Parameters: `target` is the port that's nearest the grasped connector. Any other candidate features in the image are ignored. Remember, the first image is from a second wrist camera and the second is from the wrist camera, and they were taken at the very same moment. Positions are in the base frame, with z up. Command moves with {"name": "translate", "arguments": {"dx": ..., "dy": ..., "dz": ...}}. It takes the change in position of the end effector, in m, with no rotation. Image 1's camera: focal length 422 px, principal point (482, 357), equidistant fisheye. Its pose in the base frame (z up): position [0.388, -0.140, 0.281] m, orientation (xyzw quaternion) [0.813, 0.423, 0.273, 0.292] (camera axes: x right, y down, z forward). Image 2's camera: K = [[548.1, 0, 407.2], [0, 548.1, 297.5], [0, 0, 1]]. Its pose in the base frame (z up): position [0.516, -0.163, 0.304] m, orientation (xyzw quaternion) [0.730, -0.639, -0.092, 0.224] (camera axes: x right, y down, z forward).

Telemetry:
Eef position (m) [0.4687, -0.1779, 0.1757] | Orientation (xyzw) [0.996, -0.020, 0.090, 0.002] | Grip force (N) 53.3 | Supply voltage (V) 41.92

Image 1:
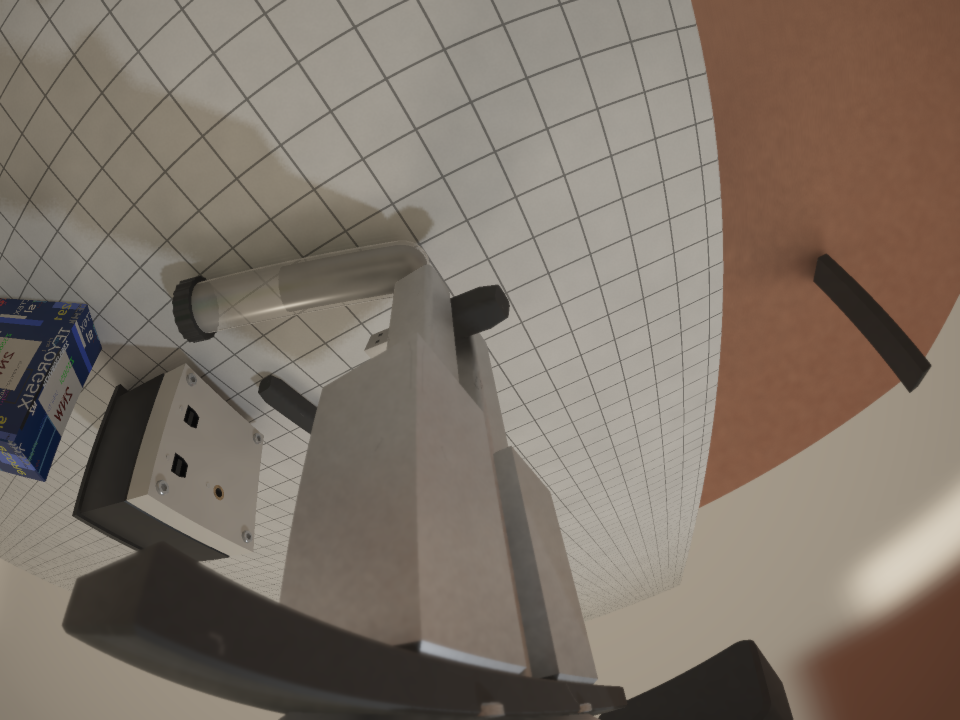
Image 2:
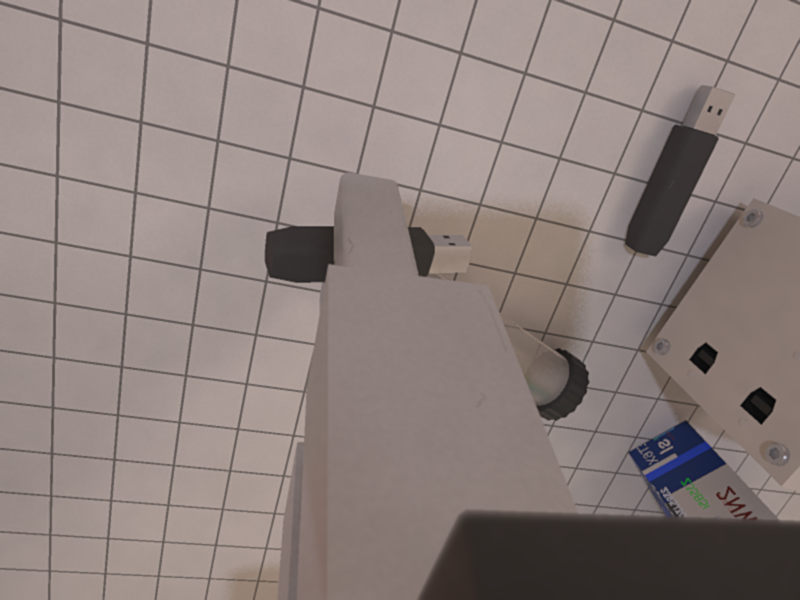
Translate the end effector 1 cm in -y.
{"name": "translate", "arguments": {"dx": 0.0000, "dy": -0.0100, "dz": 0.0000}}
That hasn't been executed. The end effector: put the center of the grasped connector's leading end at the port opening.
{"name": "translate", "arguments": {"dx": -0.0253, "dy": -0.0836, "dz": 0.0023}}
